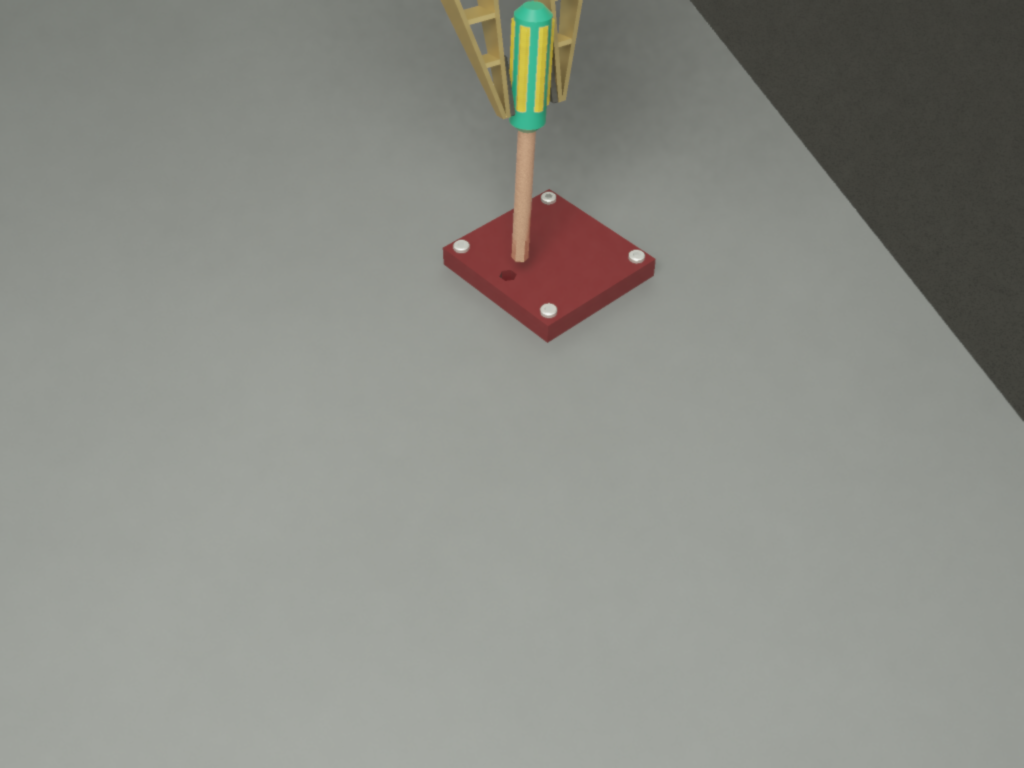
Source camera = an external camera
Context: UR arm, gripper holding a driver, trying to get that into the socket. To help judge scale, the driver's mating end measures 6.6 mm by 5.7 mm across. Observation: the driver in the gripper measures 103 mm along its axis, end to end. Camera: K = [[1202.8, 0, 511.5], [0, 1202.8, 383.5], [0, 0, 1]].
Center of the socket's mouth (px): (507, 275)
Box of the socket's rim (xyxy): [499, 269, 516, 280]
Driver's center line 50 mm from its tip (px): (526, 144)
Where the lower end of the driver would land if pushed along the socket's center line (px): (519, 276)
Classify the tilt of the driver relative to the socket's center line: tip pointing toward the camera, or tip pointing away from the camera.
Toward
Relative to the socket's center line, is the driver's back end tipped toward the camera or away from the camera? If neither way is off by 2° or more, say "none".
Away
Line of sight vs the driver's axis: 56°
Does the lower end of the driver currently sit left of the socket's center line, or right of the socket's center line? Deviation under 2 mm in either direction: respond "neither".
Right
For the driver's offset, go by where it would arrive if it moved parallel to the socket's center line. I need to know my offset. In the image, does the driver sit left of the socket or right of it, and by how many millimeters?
Right of it, 4.7 mm
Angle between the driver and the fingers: 14°
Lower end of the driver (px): (519, 258)
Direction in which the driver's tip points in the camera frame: [-0.04, 0.76, 0.65]
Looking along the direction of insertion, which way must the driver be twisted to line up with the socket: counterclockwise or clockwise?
counterclockwise
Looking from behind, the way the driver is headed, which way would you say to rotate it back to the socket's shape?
Counterclockwise.
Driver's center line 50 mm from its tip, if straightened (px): (520, 151)
